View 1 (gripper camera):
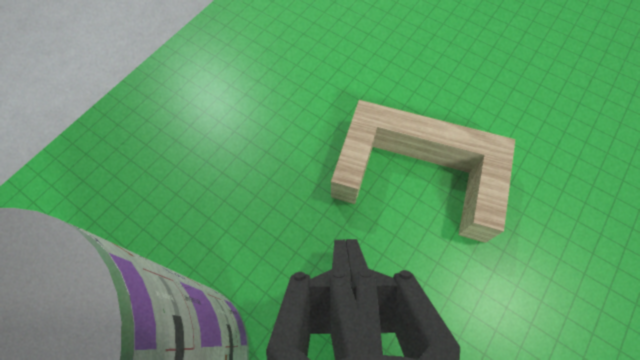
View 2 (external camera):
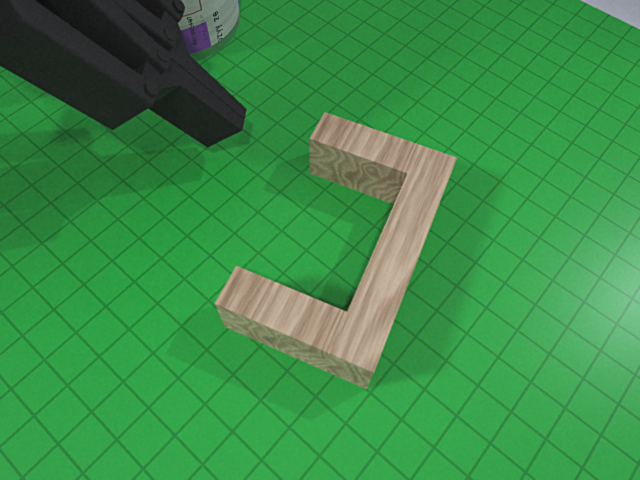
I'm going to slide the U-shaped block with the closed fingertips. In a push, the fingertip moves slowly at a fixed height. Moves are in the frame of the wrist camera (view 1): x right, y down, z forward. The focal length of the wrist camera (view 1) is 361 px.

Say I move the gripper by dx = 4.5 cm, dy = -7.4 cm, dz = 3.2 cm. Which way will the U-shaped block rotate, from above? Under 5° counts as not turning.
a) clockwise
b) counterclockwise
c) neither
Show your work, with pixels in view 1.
The push goes from (345, 258) to (418, 120).
In view 1, it goes mostly up.
The center of mass is at (422, 158). Projected to the push's height, it's at (424, 154).
The push's line passes left of the center of mass.
Pushing up, left of the center of mass, turns it clockwise.
Answer: a
